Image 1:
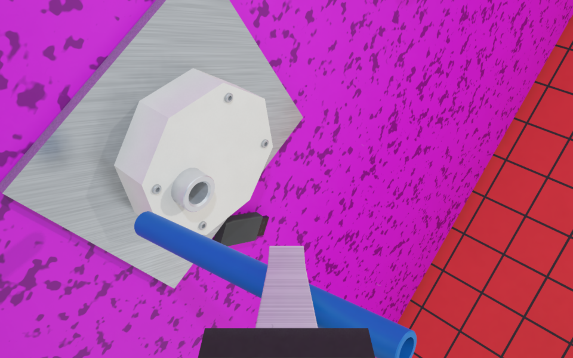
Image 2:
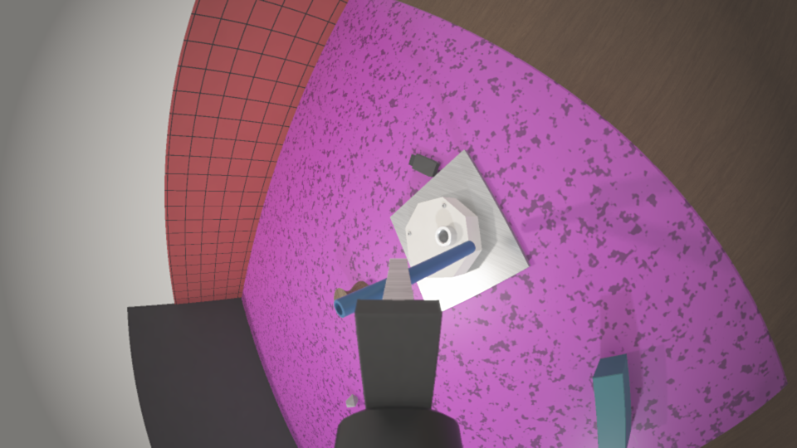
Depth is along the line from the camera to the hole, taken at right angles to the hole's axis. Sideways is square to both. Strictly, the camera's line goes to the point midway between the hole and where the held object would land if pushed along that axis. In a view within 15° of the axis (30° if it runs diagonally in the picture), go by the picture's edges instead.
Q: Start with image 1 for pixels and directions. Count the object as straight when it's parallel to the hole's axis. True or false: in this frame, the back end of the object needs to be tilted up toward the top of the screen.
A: False
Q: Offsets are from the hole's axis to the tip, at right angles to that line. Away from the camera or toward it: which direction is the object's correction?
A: Away from the camera.
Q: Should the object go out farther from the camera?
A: Yes
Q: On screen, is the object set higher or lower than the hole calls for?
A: lower
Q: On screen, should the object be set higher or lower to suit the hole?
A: higher
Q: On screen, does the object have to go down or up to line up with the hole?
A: Up
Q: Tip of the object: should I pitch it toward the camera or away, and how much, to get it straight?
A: Toward, 9°
